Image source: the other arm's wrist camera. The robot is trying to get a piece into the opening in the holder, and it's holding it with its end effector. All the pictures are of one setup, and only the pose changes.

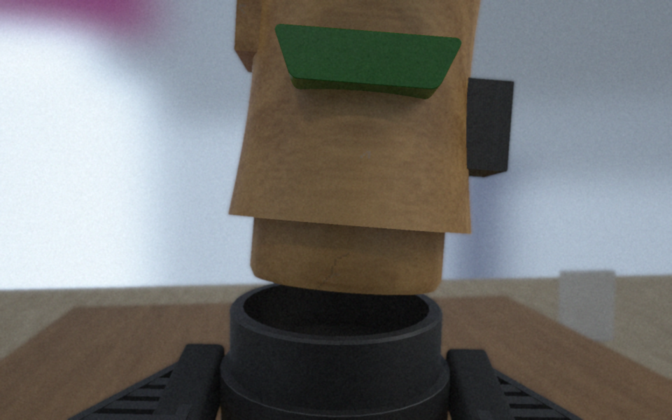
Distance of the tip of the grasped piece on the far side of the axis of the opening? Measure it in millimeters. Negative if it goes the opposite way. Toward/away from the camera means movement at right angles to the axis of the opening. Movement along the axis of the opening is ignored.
-5

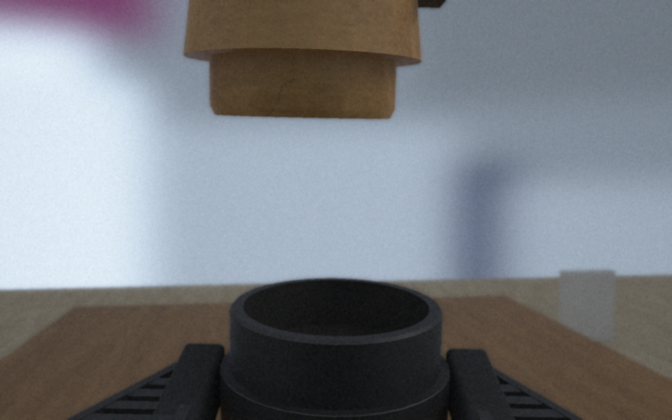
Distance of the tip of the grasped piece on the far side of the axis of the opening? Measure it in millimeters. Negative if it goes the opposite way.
2

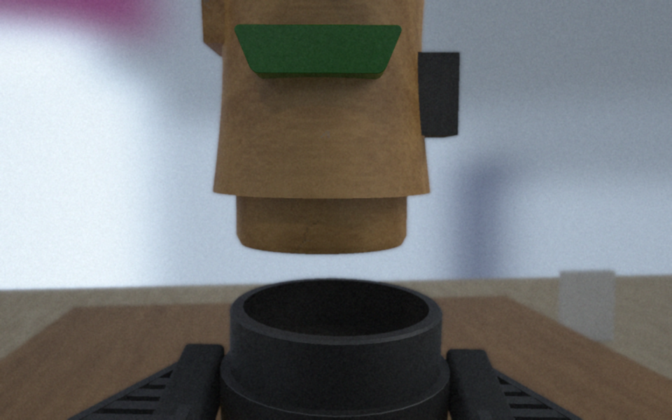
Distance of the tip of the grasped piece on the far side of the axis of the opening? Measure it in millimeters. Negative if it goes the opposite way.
6

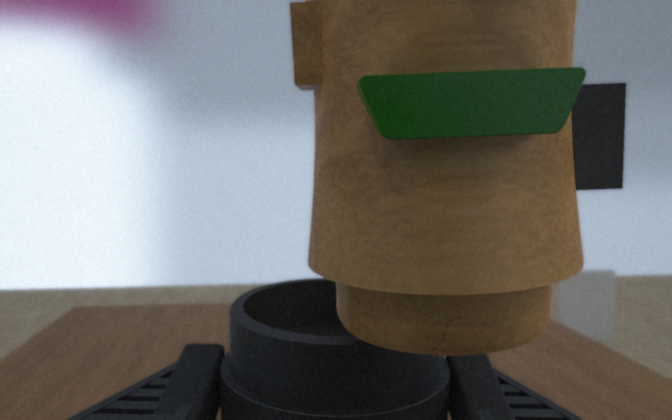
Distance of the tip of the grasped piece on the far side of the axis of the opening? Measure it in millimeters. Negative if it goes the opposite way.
-11
